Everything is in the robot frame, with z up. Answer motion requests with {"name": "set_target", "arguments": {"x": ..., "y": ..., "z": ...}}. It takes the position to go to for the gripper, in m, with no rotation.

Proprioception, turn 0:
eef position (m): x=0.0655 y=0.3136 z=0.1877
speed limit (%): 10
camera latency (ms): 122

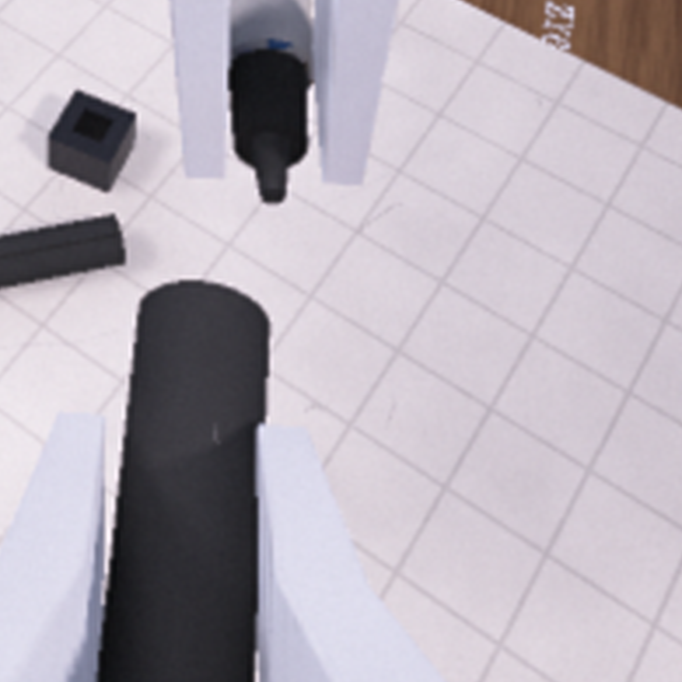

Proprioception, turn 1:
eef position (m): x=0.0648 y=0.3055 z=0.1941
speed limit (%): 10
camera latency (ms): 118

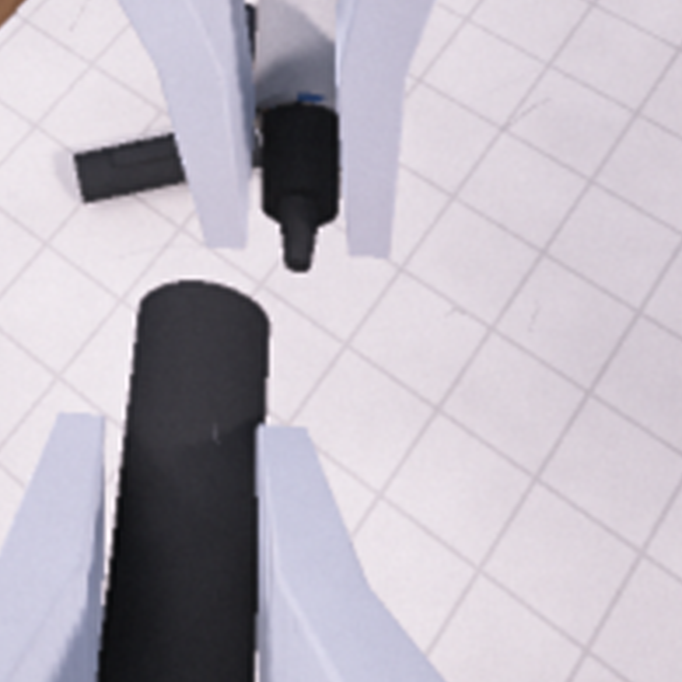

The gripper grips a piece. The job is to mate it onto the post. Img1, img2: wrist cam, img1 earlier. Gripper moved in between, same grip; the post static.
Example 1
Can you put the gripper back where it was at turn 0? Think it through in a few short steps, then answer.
Now at x=0.0648 y=0.3055 z=0.1941
Move by x=0.0007 y=0.0081 z=-0.0064
x: 0.0648 + 0.0007 = 0.0655
y: 0.3055 + 0.0081 = 0.3136
z: 0.1941 - 0.0064 = 0.1877
Answer: {"name": "set_target", "arguments": {"x": 0.0655, "y": 0.3136, "z": 0.1877}}
